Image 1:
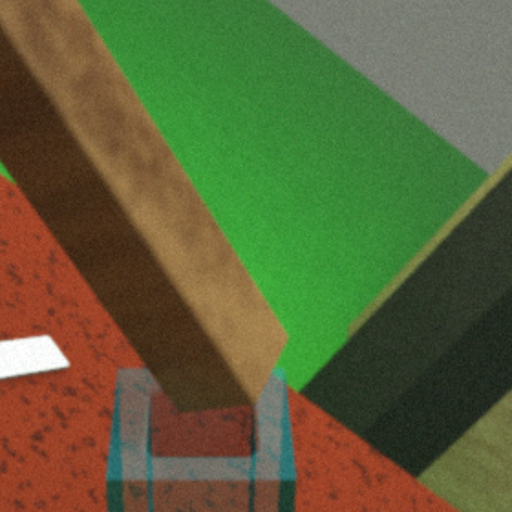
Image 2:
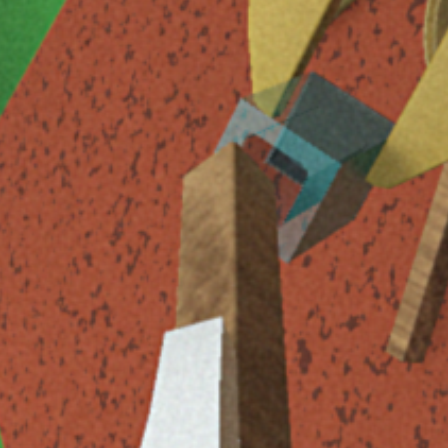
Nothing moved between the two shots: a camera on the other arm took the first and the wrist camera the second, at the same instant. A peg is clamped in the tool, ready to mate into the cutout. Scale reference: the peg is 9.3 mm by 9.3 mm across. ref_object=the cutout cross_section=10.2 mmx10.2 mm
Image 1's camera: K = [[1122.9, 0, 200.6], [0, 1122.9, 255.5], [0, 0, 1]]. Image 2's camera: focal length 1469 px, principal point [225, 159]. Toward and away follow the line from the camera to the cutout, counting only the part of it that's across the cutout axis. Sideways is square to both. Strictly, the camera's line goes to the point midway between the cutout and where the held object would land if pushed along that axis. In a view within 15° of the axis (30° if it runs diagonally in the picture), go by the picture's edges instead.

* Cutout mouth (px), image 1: [201, 420]
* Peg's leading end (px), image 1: [233, 373]
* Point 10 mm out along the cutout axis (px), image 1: [201, 333]
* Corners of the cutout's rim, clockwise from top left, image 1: [149, 388], [252, 388], [256, 455], [145, 455]
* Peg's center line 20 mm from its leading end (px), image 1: [122, 208]
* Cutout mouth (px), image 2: [264, 181]
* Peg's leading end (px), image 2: [229, 182]
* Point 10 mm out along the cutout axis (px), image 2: [232, 197]
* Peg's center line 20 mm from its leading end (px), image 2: [229, 256]
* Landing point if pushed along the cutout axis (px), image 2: [244, 174]
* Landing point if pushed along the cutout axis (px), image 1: [232, 415]

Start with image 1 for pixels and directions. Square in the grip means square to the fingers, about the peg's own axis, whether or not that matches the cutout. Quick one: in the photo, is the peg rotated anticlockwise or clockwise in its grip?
It's rotated anticlockwise in its grip.

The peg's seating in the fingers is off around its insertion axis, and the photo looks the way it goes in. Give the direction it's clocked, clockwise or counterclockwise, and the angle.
counterclockwise, 21°

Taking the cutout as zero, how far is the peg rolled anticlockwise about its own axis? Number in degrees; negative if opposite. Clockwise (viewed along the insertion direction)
-26

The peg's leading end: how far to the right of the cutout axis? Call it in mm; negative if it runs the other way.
3.0

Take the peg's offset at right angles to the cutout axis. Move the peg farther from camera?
No

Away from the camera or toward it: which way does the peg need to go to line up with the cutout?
toward

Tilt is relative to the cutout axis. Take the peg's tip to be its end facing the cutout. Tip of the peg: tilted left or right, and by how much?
Right by 29°

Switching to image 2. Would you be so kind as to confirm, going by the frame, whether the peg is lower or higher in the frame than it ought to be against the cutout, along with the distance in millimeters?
Higher, 2.1 mm

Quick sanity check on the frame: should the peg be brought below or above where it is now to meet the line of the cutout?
Below
